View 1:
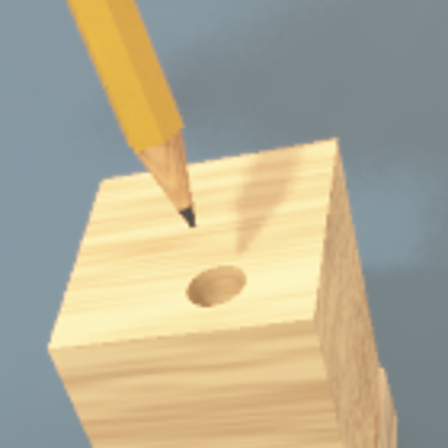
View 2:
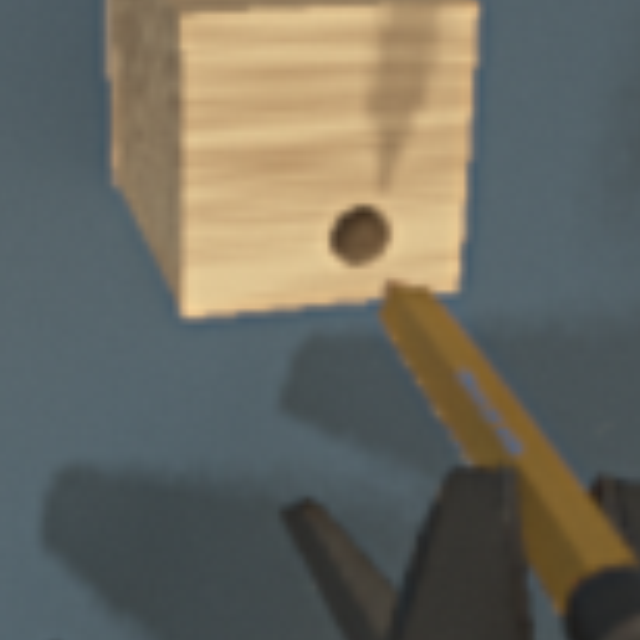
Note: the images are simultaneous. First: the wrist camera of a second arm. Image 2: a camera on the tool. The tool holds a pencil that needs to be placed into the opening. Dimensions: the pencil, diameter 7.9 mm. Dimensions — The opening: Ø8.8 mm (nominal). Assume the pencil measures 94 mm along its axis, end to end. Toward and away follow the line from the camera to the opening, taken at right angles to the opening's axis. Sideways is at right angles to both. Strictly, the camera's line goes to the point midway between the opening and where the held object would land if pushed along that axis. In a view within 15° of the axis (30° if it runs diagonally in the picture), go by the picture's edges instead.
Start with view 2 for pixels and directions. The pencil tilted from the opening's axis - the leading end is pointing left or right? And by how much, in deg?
0.9 degrees right
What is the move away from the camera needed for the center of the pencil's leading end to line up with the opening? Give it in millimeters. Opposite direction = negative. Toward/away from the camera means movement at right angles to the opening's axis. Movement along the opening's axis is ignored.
-0.9
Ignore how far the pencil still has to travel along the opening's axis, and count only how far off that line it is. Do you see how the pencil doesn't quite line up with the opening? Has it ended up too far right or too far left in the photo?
It's ended up too far left.
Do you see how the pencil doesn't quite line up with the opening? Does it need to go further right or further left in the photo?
It needs to go further right.
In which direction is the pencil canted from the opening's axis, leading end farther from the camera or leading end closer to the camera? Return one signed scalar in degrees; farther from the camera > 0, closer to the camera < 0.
12.5
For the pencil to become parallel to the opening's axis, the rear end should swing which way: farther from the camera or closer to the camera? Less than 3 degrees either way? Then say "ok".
farther
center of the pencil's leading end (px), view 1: x=193, y=227
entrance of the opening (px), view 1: x=216, y=285
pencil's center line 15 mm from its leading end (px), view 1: x=151, y=124
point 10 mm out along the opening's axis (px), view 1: x=198, y=228
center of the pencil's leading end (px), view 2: x=387, y=281
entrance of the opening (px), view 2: x=360, y=236
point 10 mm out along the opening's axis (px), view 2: x=385, y=267
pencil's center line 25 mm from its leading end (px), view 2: x=431, y=344
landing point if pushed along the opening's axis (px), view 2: x=358, y=245
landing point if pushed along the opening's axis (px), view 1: x=213, y=292
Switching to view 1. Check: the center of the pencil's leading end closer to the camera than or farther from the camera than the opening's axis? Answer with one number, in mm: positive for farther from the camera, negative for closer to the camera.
-1.2
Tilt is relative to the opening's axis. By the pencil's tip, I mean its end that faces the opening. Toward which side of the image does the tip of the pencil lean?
Right
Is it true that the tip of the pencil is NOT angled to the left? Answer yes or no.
yes
